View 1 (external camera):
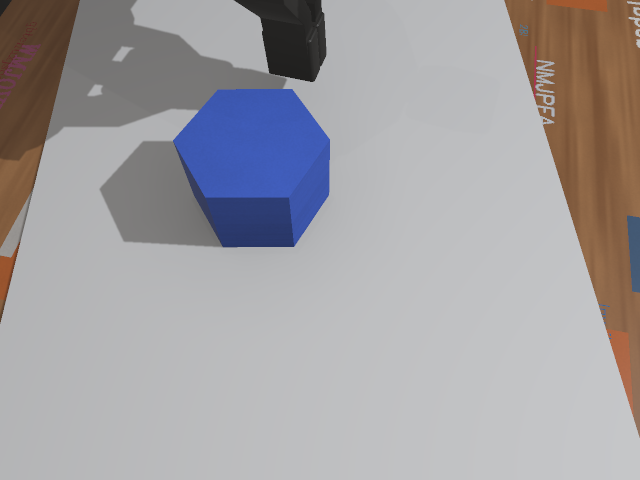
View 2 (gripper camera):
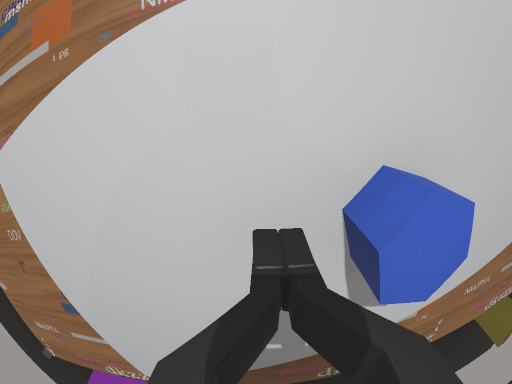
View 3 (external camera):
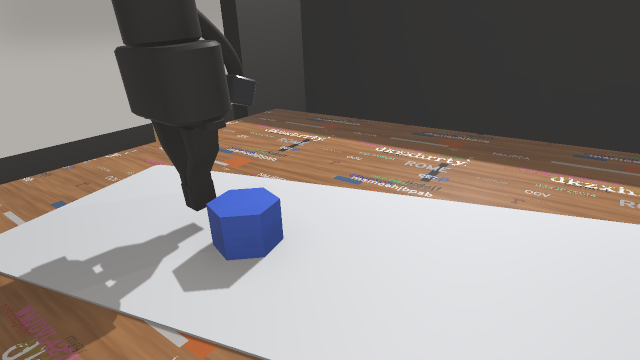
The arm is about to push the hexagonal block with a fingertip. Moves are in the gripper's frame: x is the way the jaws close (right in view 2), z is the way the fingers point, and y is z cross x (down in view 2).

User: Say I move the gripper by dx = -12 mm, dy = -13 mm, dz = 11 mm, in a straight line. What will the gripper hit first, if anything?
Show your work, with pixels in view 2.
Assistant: Path of the gripper's tip: (276, 251) to (245, 207)
Height above the table: 17 mm to 6 mm
Nothing is in the way.
Answer: Nothing
